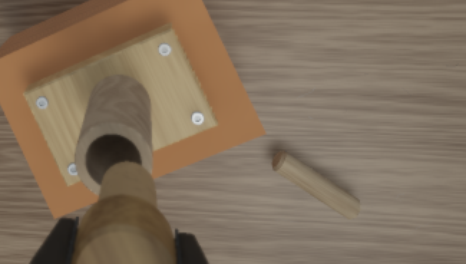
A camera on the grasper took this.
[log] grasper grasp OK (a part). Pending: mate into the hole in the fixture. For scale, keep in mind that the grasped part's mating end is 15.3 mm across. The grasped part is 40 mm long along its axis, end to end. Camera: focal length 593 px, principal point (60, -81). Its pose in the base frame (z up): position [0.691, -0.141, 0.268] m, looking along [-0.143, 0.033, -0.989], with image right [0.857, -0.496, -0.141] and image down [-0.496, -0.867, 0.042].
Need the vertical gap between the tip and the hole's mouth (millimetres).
9.2 mm
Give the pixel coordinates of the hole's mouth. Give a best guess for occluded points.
(113, 161)
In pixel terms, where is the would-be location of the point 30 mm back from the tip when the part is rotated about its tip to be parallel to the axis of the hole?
(124, 257)
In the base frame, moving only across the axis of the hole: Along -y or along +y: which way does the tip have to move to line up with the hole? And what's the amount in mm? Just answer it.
+y, 4.6 mm
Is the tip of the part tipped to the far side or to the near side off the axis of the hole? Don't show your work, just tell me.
Far side
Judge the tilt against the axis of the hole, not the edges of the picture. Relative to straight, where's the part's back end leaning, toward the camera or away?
It's leaning toward the camera.
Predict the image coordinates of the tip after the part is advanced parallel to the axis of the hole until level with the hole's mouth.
(129, 172)
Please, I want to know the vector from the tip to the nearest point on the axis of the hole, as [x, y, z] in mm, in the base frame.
[-2.5, 4.6, 0.0]
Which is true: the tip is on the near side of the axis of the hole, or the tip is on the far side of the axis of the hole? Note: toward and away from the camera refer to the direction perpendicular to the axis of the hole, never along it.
Far side
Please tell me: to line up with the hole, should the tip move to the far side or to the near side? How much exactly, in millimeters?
Near side, 2.4 mm
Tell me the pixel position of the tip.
(128, 188)
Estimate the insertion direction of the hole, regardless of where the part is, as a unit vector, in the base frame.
[0.00, 0.00, -1.00]
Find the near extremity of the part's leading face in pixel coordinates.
(130, 161)
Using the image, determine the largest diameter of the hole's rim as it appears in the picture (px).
58 px
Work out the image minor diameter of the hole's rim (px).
54 px
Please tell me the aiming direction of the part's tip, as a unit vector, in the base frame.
[-0.02, -0.03, -1.00]
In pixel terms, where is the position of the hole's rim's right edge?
(141, 165)
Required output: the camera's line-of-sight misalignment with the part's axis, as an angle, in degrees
24°
